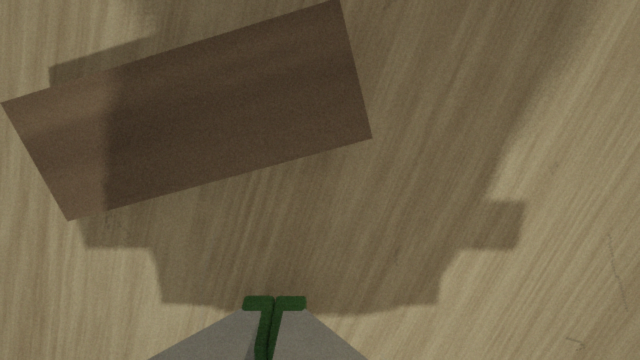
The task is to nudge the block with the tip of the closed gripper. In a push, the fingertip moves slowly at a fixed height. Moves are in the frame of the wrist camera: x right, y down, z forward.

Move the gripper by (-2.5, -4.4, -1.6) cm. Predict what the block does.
It slides, and turns clockwise by about 20° (seen from above).

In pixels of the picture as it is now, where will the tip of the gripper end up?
(141, 125)

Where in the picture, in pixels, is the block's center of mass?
(200, 114)
